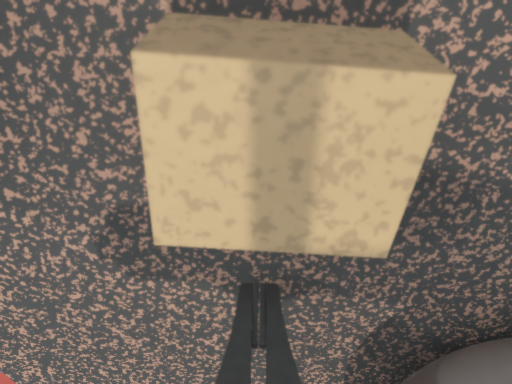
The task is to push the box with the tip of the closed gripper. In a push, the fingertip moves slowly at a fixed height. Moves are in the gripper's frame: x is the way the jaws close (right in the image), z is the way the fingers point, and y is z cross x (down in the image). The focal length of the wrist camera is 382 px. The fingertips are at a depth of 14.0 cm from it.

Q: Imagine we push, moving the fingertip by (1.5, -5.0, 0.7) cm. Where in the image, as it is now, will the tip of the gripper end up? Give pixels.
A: (311, 169)

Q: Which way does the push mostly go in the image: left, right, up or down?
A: up

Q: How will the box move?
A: It slides, and turns counterclockwise by about 10° (seen from above).

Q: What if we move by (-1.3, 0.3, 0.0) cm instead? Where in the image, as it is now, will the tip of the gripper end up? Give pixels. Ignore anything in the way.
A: (223, 289)

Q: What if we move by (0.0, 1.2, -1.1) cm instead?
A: (258, 328)
